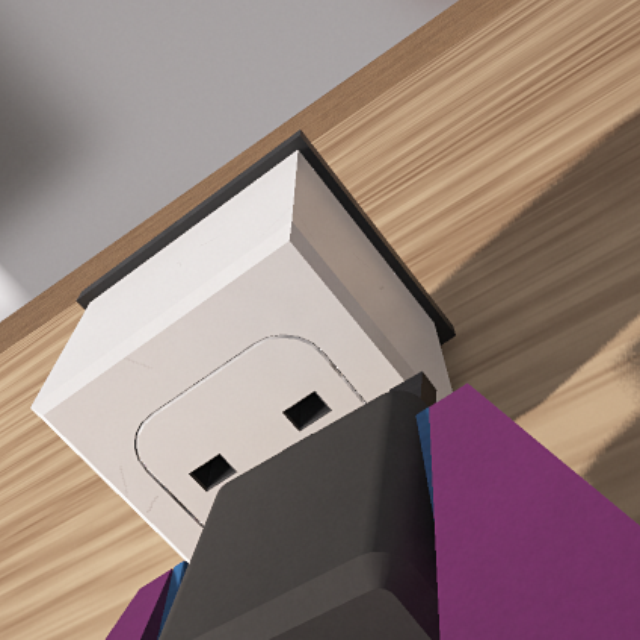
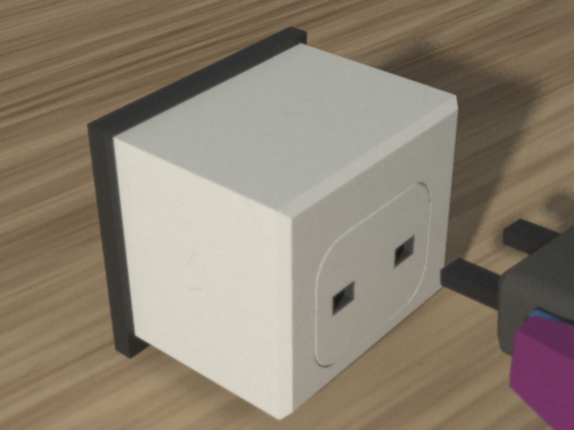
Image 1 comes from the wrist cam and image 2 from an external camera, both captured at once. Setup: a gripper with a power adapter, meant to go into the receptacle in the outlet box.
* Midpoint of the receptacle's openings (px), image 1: (259, 442)
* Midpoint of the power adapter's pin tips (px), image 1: (357, 419)
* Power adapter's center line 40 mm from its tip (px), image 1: (324, 601)
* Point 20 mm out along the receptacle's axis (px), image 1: (251, 515)
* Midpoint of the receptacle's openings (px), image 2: (374, 274)
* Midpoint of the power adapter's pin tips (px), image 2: (479, 249)
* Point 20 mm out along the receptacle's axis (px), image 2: (454, 310)
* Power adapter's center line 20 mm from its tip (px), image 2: (557, 281)
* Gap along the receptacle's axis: 12.6 mm
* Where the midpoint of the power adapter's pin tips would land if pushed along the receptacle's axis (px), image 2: (431, 229)
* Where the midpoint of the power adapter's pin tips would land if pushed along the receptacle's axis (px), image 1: (354, 378)
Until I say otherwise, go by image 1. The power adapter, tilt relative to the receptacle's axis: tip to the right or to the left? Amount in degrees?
Right, 8 degrees
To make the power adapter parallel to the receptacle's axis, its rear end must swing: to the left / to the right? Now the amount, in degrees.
Right, 8 degrees
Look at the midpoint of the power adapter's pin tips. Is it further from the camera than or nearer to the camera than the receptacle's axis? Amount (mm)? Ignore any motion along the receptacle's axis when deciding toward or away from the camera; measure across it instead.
Nearer, 13.8 mm
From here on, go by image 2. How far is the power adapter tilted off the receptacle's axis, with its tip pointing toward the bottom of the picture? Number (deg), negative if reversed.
0
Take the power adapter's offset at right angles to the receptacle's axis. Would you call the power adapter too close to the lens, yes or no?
No
